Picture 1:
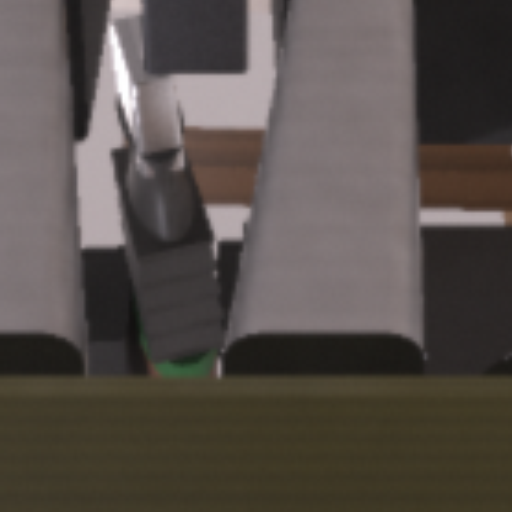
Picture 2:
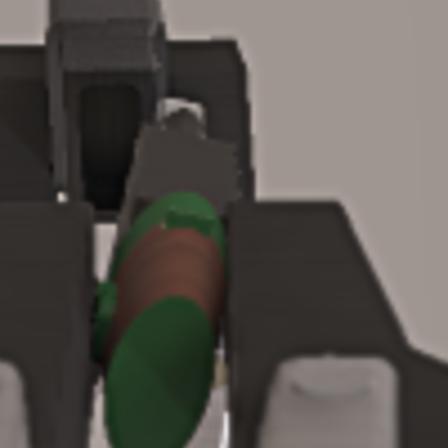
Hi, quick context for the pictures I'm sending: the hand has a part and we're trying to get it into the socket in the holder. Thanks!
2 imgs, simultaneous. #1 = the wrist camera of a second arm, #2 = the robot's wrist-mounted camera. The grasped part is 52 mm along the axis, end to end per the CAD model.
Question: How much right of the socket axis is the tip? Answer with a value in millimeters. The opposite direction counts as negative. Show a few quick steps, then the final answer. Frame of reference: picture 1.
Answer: Tip at [141, 46], socket at [197, 28]
Gap along the axis ≈ 2.1 mm
Pushed straight in, it lands at [140, 29]
Its miss has a component of 57.1 px left
Scale that way ≈ 9.55 px/mm
Offset = 57.1 / 9.55 = 6.0 mm
So: -6.0

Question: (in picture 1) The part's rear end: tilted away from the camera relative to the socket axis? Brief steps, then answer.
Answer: Tip at [141, 46]
30 mm back along its center line: [168, 257]
If it were straight, that would be at [148, 269]
The difference has a component of 9.9 px away from the camera
At about 6.16 px/mm, that's 9.9 / 6.16 = 1.6 mm
Its rear end leans asin(1.6 / 30) = 3° that way, so its tip points towards the camera
So: yes

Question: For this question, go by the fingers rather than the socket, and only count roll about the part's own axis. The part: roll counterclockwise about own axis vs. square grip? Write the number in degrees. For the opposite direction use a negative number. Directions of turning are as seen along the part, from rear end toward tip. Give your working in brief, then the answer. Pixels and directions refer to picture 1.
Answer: Across its tip, its midline runs from [119, 50] to [162, 41]
Square in the fingers, that would run from [119, 47] to [163, 44]
So it's rolled about 14° clockwise
So: -14

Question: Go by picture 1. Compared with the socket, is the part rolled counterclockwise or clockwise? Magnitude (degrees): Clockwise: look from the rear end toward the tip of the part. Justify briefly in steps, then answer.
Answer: Across its tip, its midline runs from [119, 50] to [162, 41]
Matched to the socket, that would run from [119, 47] to [163, 44]
So it's rolled about 14° clockwise
So: 14° clockwise

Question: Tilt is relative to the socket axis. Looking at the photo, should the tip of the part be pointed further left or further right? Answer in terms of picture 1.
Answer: It should be pointed further right.
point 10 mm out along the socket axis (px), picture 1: [198, 108]
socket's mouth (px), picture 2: [111, 148]
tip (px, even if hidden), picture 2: [169, 155]
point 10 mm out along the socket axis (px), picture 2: [113, 185]
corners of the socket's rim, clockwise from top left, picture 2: [77, 85], [141, 83], [144, 208], [83, 210]
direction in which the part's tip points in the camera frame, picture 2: [0.01, -0.45, 0.89]
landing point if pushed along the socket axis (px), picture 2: [168, 148]

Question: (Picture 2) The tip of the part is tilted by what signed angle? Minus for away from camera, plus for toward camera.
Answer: -4°
